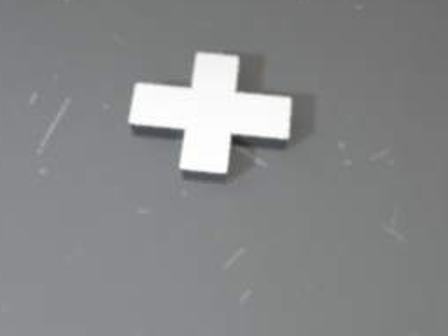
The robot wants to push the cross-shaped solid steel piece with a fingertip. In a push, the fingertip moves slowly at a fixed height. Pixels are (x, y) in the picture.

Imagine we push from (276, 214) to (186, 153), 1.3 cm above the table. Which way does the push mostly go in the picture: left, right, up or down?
left

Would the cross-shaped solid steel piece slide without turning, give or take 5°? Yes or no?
No
